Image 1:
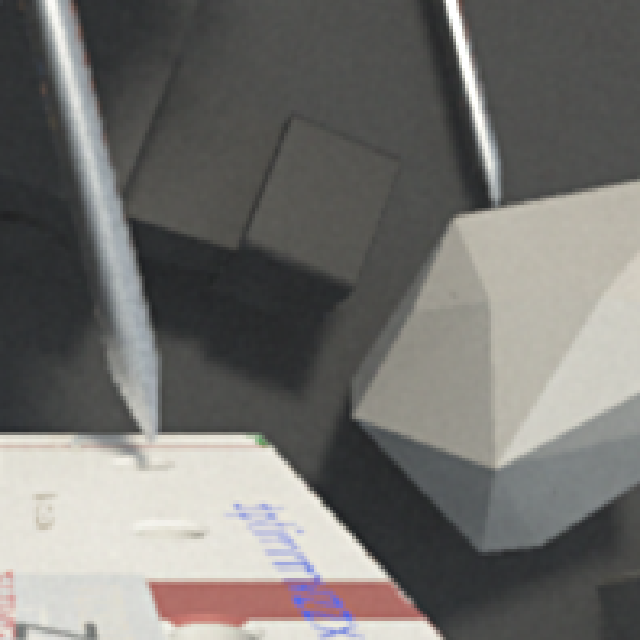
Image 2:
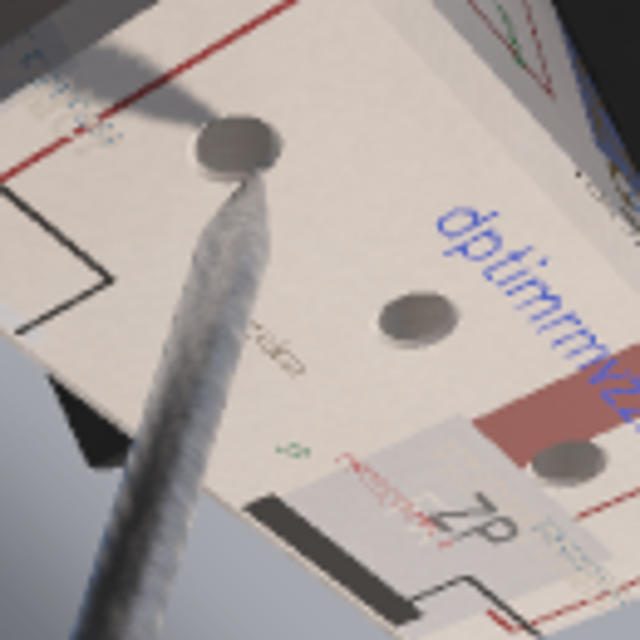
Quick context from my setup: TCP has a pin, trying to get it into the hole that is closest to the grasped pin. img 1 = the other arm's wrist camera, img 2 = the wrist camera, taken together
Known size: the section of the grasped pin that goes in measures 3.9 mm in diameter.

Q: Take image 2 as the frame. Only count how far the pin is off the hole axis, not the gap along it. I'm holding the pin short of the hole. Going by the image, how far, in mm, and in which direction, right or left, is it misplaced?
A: 1.1 mm, right
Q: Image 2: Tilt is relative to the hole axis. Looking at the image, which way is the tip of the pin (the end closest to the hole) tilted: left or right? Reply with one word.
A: right
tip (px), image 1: [153, 442]
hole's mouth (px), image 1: [140, 463]
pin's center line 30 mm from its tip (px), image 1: [58, 48]
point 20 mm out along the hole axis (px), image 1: [147, 191]
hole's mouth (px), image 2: [234, 149]
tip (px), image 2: [258, 170]
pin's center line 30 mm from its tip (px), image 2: [124, 604]
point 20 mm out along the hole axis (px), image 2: [280, 434]
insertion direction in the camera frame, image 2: [0.00, -0.80, 0.60]
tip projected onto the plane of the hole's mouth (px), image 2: [254, 147]
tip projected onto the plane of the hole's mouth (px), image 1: [152, 465]
